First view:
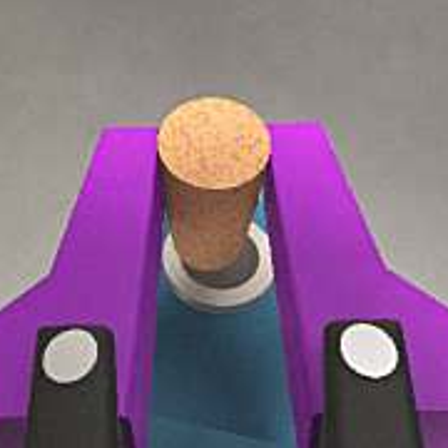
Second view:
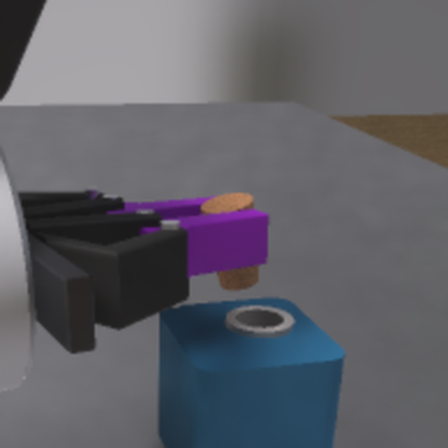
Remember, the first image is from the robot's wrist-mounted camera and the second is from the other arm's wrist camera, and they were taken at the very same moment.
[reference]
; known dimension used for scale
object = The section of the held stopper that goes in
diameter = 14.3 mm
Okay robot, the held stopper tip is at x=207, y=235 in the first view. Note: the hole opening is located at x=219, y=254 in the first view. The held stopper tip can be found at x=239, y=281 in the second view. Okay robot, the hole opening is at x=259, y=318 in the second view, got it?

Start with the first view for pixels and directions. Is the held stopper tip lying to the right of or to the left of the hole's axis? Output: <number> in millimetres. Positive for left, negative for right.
+2.2

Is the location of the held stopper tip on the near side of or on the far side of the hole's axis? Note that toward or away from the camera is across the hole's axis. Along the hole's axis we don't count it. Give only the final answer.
near side

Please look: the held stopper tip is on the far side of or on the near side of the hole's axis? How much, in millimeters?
near side, 6.6 mm

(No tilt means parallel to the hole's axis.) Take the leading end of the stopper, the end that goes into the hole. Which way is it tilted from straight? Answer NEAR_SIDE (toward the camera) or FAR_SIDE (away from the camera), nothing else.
FAR_SIDE

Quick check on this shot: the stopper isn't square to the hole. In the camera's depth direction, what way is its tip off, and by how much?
Away from the camera, 13°
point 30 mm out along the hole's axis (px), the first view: x=230, y=125
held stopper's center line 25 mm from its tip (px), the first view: x=214, y=140
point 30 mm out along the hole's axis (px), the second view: x=266, y=224
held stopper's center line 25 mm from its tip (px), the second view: x=226, y=203
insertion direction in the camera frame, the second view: [-0.01, 0.89, 0.45]
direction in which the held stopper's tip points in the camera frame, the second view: [0.19, 0.84, 0.51]
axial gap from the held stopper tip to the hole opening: 12.1 mm
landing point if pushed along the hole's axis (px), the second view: x=237, y=318
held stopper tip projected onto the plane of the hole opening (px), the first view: x=204, y=284

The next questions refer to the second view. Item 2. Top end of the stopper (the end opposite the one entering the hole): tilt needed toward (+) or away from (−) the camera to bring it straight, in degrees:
-6°

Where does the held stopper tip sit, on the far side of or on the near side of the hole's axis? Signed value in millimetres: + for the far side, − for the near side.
-1.0
